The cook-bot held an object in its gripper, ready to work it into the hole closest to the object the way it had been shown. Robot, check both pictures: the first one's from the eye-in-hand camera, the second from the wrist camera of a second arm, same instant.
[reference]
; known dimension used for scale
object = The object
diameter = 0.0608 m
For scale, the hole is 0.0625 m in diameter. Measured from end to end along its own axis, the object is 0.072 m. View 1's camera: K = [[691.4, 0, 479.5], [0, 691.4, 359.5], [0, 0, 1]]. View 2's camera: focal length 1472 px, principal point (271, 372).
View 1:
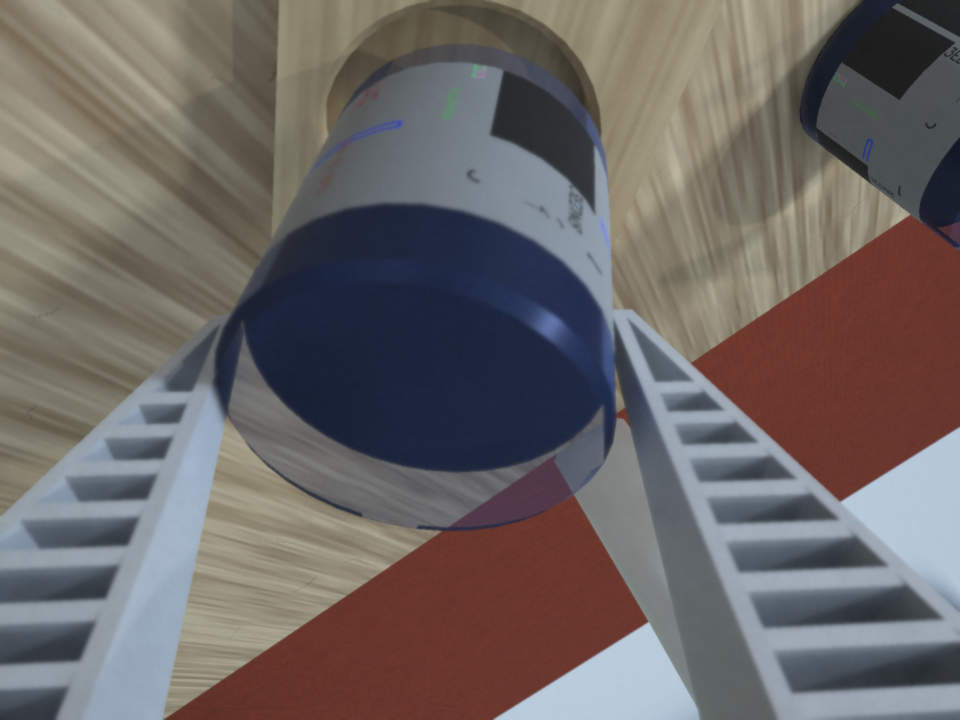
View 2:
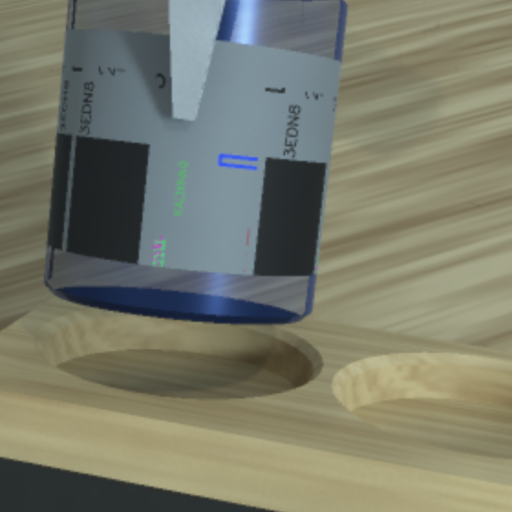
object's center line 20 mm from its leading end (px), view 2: (187, 216)
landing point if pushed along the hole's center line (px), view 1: (466, 155)
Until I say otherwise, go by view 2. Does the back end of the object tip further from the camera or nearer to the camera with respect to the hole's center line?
further
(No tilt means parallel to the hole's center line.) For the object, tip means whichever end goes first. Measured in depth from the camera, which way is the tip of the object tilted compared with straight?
Toward the camera
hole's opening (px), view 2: (179, 348)
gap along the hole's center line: 11.0 mm
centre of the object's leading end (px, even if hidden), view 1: (468, 180)
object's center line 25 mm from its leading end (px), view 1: (453, 246)
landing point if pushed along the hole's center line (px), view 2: (174, 350)
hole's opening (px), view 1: (458, 151)
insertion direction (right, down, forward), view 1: [-0.06, -0.72, 0.70]
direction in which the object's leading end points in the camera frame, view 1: [0.11, -0.71, 0.70]
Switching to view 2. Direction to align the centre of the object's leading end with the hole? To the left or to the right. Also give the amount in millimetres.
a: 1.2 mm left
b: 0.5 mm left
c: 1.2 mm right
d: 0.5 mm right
c
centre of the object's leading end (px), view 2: (178, 304)
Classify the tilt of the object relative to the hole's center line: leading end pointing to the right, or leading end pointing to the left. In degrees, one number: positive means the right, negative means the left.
-1
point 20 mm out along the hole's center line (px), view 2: (187, 264)
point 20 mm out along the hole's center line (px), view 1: (462, 198)
